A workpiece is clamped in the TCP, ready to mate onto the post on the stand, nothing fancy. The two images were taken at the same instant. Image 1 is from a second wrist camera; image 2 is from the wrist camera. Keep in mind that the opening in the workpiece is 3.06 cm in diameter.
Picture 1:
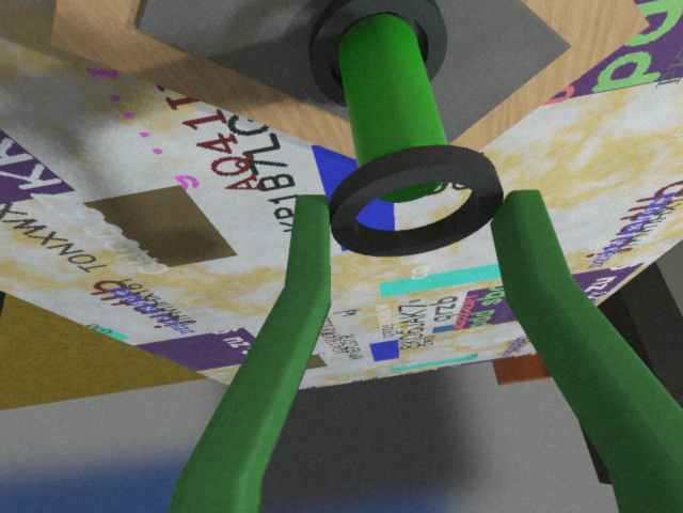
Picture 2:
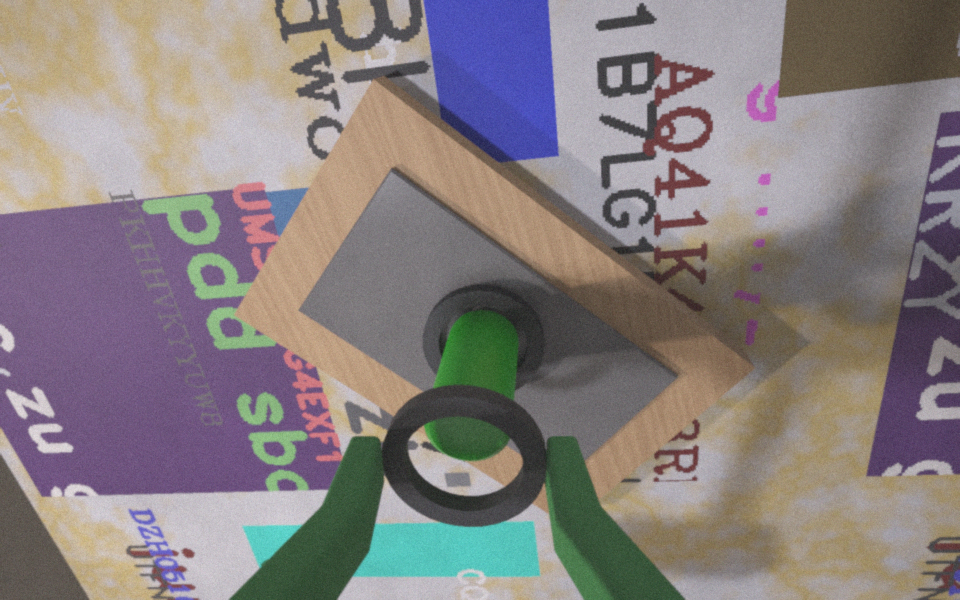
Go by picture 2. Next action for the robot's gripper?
It's lined up and straight, so push it straight on.
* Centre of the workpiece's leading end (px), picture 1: [411, 200]
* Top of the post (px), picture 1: [407, 181]
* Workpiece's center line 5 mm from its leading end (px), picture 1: [415, 217]
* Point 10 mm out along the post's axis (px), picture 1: [415, 213]
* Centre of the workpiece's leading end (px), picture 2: [465, 451]
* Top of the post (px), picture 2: [466, 431]
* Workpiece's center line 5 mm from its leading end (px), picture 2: [463, 464]
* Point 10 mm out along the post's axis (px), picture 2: [461, 456]
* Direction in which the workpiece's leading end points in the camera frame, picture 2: [0.10, -0.43, 0.90]
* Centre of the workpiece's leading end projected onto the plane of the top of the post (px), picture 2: [468, 435]
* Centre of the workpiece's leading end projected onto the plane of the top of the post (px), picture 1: [406, 178]
